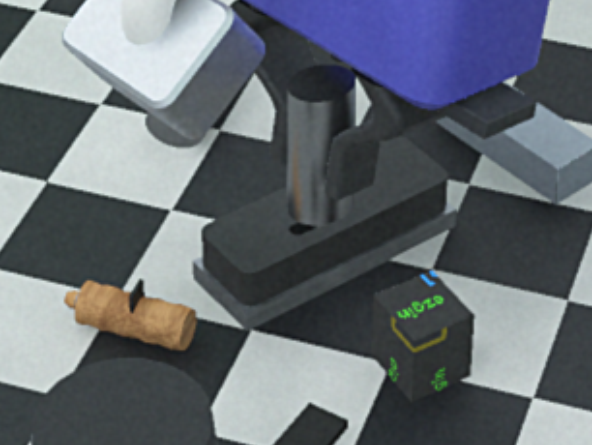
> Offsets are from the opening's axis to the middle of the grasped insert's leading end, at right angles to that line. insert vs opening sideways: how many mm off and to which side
5.2 mm, right
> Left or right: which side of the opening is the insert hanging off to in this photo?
right
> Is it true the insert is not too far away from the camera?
Yes
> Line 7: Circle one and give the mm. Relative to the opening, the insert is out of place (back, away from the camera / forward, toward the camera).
Forward, toward the camera, 7.0 mm
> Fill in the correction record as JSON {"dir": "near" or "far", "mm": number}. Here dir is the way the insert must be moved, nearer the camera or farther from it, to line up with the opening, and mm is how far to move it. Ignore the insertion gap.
{"dir": "far", "mm": 7.0}
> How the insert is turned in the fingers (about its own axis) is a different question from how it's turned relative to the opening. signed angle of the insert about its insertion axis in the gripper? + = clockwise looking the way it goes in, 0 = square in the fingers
+13.0°
